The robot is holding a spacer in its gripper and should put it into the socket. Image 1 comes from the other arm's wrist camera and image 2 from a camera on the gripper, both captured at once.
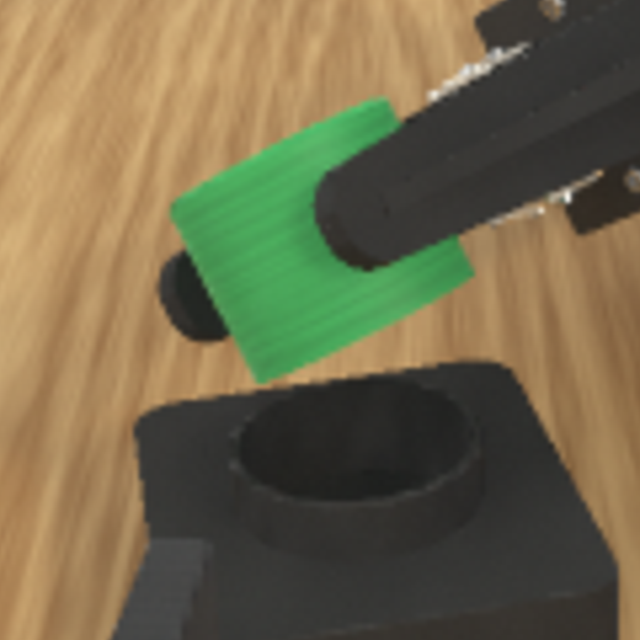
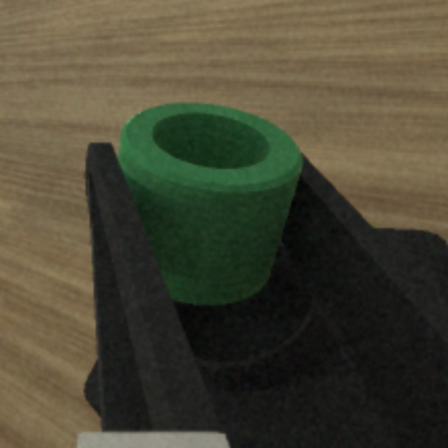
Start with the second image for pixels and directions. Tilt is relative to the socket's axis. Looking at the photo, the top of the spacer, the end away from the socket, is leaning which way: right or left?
right
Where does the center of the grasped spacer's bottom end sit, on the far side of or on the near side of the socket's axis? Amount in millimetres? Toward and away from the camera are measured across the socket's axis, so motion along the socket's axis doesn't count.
0 mm
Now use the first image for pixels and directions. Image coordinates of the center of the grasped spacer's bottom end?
(365, 328)
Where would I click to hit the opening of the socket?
(355, 437)
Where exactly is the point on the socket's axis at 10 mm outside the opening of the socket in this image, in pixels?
(350, 381)
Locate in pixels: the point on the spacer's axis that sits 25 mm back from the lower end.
(288, 176)
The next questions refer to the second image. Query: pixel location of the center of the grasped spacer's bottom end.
(187, 249)
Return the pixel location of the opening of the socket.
(232, 296)
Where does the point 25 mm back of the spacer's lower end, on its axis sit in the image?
(206, 156)
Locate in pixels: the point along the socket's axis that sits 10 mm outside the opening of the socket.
(217, 270)
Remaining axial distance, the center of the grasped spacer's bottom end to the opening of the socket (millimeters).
20 mm
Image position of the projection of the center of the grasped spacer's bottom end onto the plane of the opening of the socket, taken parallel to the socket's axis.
(218, 303)
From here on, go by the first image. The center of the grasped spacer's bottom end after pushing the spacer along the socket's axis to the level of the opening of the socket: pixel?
(374, 443)
